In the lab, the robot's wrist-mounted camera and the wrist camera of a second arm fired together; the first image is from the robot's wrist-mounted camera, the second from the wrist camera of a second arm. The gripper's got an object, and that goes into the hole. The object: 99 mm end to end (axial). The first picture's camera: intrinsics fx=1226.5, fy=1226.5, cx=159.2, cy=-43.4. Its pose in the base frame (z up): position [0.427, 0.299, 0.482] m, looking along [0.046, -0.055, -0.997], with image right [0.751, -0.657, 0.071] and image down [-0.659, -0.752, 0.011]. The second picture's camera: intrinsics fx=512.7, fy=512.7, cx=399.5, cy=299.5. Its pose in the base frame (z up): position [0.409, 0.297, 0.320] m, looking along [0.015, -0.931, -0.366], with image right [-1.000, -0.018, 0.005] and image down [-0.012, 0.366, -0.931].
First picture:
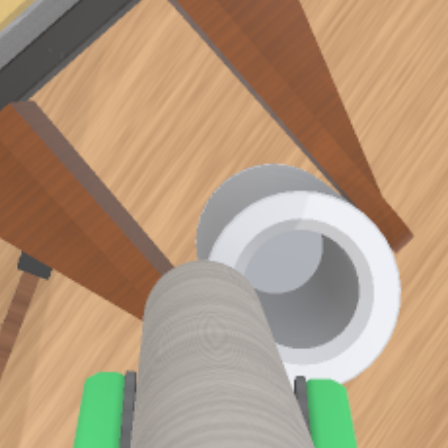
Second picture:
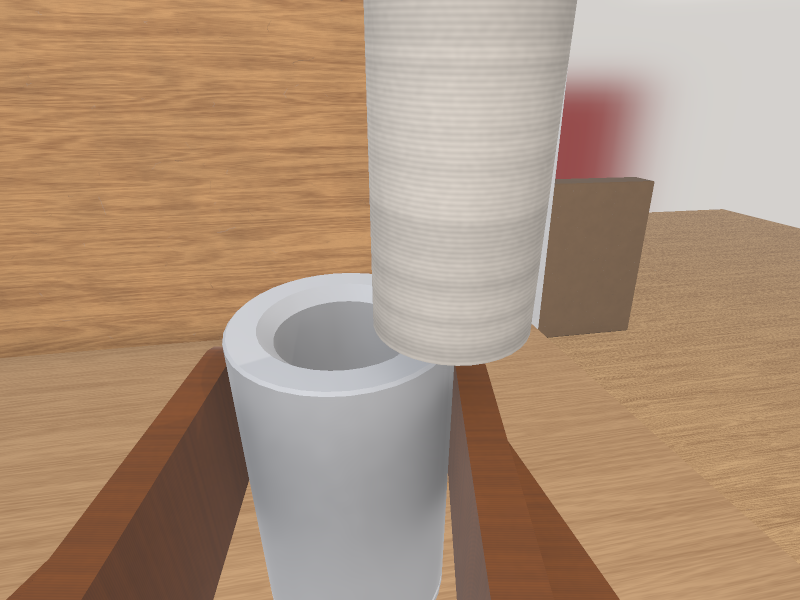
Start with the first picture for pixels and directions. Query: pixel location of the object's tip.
(203, 320)
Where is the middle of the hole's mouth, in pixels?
(302, 291)
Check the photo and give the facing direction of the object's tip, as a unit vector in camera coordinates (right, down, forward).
[0.01, 0.08, 1.00]
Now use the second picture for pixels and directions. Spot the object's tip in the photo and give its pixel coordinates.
(451, 319)
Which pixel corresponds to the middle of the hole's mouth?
(341, 321)
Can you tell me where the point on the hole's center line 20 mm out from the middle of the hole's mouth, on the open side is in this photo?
(331, 174)
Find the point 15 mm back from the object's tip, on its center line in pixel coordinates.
(457, 195)
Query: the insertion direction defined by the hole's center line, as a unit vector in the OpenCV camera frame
[0.00, 0.88, 0.48]
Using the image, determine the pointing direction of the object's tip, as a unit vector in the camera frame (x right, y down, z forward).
[0.00, 0.88, 0.48]
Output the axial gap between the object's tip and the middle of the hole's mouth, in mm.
4.9
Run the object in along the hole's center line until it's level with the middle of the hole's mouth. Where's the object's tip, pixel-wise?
(449, 354)
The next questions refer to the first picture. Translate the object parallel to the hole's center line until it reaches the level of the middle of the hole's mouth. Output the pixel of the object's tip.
(202, 314)
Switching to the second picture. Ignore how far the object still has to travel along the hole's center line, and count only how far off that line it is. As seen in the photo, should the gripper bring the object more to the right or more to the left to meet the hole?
It should bring it more to the left.
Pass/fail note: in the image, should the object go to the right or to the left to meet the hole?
To the left
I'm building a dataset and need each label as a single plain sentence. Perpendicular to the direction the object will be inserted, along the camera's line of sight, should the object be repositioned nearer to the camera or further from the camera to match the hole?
It should be repositioned further from the camera.
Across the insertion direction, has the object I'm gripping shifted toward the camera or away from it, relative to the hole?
It has shifted toward the camera.
